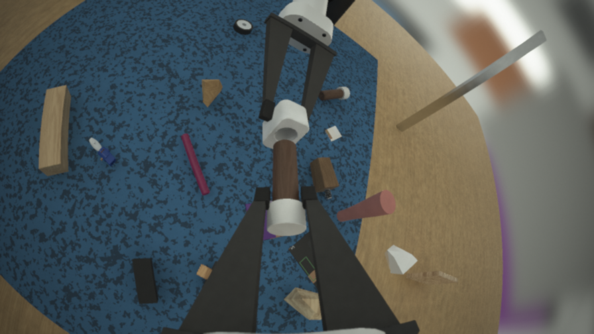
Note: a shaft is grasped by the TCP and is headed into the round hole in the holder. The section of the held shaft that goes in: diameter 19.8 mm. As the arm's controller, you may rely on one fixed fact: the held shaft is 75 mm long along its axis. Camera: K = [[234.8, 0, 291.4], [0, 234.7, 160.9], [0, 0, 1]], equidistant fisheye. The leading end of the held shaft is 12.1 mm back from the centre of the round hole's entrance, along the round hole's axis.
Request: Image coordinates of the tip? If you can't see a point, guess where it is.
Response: [284, 145]
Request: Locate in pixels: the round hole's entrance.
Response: [286, 135]
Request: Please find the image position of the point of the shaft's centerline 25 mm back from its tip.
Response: [285, 169]
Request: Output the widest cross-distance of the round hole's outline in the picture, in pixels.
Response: 22
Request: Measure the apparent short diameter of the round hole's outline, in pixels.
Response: 15
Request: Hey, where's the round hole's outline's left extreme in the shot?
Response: [274, 136]
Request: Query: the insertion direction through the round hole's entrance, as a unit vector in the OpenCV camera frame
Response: [-0.08, -0.81, 0.58]
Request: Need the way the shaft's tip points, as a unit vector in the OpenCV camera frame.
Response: [-0.03, -0.80, 0.60]
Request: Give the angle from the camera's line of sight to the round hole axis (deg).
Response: 48
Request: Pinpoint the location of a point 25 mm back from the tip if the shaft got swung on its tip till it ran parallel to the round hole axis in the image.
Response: [286, 169]
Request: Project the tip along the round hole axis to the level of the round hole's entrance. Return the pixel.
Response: [283, 135]
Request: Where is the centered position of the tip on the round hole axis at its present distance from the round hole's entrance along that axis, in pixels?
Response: [286, 146]
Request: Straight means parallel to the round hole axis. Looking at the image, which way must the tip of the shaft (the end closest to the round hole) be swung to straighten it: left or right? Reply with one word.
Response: left
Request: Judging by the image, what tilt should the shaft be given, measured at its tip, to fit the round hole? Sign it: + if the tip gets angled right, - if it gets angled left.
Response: -3°
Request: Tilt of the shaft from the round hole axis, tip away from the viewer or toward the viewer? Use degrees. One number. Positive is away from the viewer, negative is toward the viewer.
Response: 1
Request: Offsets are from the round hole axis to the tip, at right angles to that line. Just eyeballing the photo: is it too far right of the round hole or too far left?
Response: It's too far left.
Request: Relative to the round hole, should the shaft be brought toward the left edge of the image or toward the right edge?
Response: It should be brought toward the right edge.
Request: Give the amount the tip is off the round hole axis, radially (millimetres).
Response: 2
